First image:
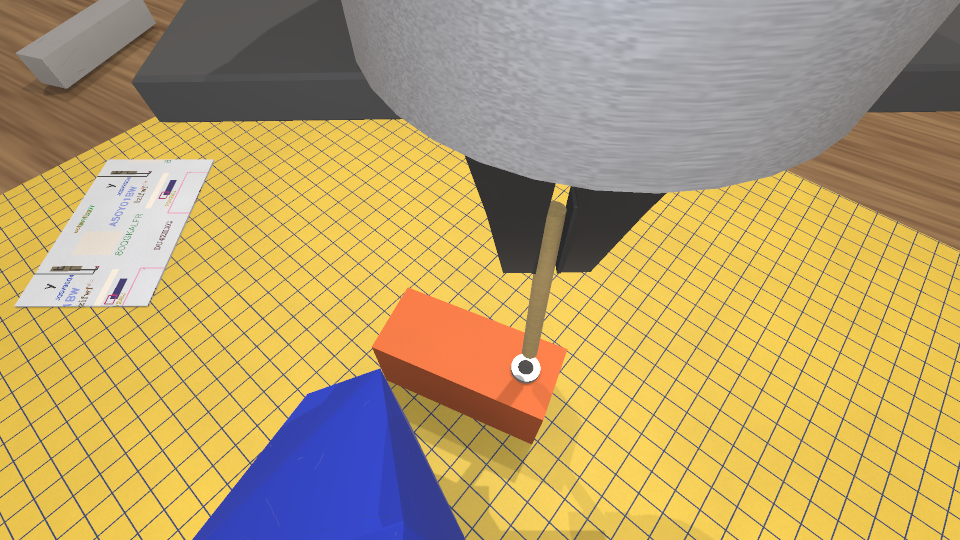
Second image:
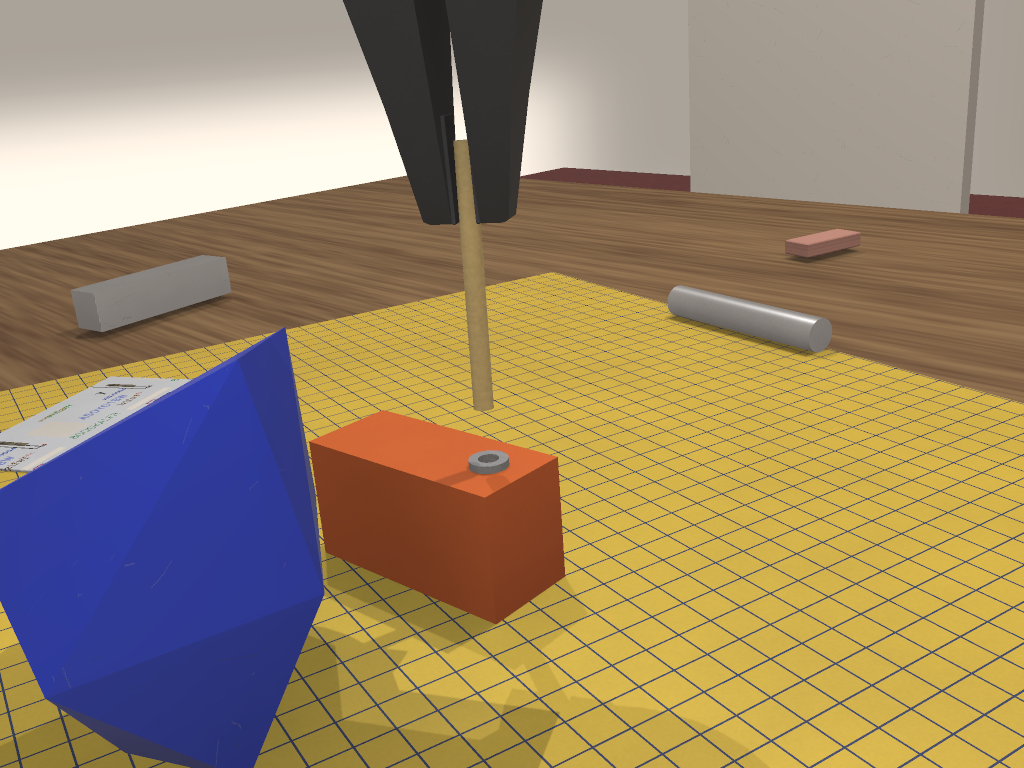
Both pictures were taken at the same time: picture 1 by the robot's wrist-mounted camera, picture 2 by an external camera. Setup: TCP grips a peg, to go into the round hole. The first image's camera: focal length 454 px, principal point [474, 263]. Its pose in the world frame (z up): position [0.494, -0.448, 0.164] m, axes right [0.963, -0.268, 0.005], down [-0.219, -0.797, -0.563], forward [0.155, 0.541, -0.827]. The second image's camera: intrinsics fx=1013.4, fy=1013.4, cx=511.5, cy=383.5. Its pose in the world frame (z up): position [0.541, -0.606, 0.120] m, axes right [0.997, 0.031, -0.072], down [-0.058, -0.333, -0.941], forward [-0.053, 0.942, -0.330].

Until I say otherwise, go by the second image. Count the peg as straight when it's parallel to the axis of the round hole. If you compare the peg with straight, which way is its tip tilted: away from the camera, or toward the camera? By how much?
Toward the camera, 4.6 degrees

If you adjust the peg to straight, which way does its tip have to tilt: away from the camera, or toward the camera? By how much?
Away from the camera, 4.6 degrees
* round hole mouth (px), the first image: [525, 367]
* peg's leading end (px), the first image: [529, 351]
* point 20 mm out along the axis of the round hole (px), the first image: [533, 339]
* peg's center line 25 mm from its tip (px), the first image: [538, 302]
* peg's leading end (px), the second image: [483, 408]
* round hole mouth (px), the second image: [488, 458]
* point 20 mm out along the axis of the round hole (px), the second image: [480, 372]
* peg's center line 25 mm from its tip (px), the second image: [475, 293]
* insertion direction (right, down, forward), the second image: [0.07, 0.94, 0.33]
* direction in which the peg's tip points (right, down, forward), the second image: [0.06, 0.97, 0.25]
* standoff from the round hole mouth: 11.8 mm
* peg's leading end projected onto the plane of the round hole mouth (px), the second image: [488, 458]
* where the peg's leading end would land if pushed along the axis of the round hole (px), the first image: [525, 367]

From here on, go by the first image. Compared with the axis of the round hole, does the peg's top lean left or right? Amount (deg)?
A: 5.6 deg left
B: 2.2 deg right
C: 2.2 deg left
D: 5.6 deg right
C

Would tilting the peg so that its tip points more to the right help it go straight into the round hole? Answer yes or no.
no
